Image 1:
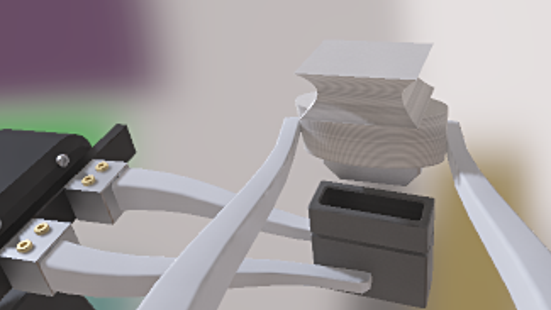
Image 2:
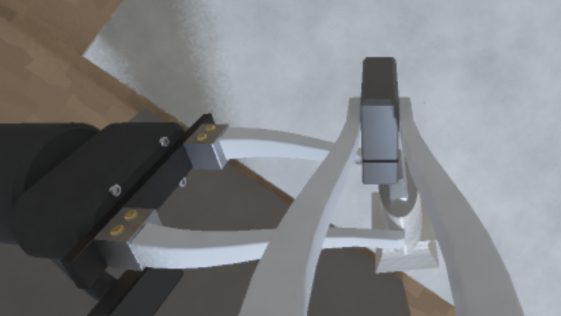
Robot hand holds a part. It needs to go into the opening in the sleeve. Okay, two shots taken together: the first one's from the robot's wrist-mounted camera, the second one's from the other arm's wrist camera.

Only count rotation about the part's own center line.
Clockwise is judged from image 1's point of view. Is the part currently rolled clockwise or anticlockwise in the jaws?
Clockwise
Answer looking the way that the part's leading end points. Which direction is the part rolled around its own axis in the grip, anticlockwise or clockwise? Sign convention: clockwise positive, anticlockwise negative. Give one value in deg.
+15
